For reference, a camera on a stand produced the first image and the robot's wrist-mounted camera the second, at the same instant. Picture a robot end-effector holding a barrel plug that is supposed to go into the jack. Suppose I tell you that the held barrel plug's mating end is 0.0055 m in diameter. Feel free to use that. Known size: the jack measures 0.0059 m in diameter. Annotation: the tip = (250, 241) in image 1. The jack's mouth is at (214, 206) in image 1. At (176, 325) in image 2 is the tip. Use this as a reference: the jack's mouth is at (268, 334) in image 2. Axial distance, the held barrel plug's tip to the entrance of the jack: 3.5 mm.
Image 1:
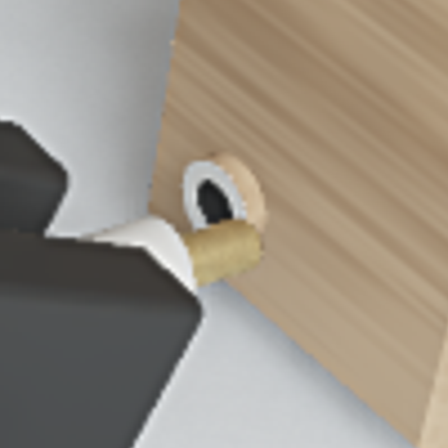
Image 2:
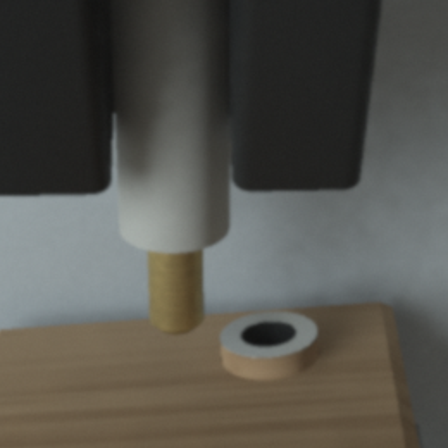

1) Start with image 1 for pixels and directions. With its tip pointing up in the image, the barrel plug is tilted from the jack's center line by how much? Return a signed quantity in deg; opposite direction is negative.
-6
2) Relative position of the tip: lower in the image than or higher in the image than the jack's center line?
Lower
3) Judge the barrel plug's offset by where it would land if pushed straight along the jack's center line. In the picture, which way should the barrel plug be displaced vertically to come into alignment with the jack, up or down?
Up
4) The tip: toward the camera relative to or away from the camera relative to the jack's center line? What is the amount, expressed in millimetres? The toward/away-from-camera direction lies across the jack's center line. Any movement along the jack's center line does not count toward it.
8.3 mm toward
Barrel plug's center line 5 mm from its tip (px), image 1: (210, 254)
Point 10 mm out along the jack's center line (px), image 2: (260, 246)
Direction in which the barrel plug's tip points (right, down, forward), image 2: [0.03, 0.86, 0.51]
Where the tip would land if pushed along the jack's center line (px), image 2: (180, 355)
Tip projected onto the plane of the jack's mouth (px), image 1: (276, 230)
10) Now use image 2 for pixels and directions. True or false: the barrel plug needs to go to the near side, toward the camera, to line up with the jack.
False
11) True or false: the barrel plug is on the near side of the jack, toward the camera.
True
